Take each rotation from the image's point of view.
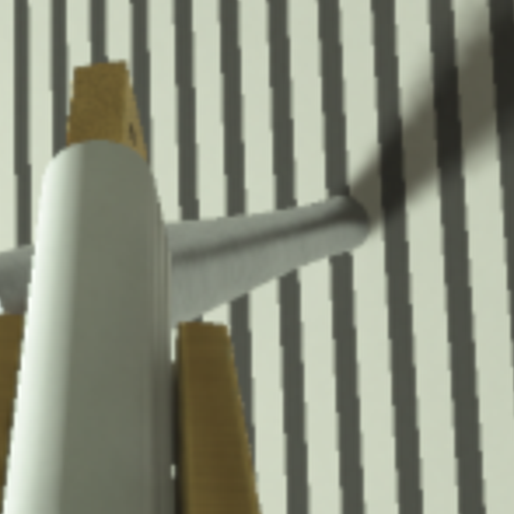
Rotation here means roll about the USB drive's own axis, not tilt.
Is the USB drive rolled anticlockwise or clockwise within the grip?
anticlockwise
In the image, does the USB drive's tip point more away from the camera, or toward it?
away
